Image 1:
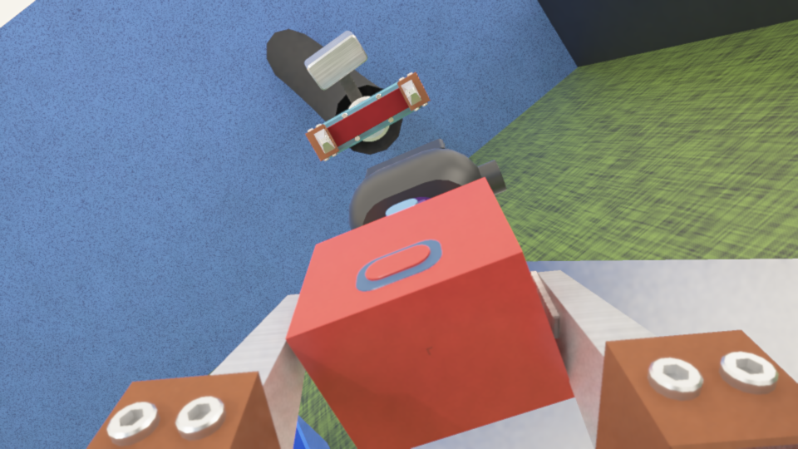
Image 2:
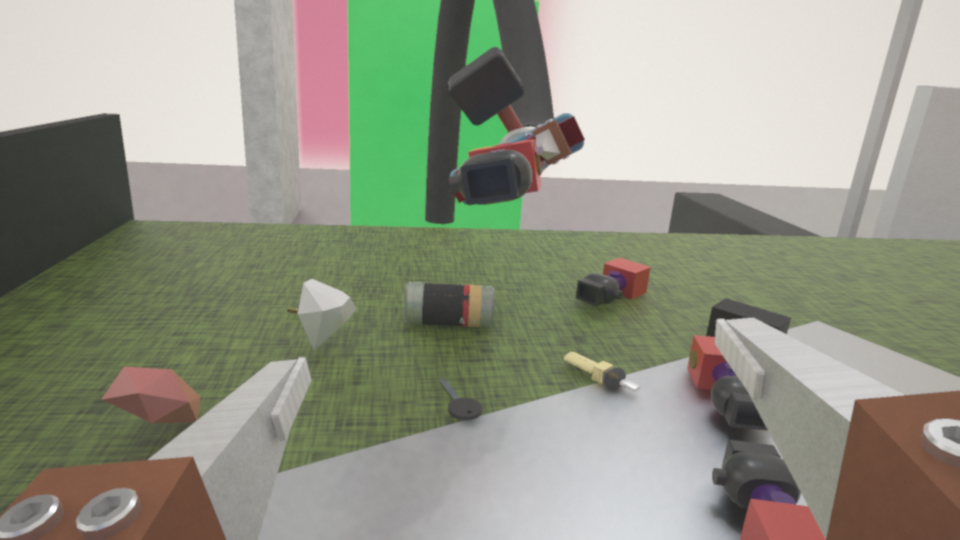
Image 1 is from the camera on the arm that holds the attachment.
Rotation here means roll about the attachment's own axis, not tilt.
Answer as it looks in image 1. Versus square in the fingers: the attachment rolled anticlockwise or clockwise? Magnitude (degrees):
18 degrees anticlockwise
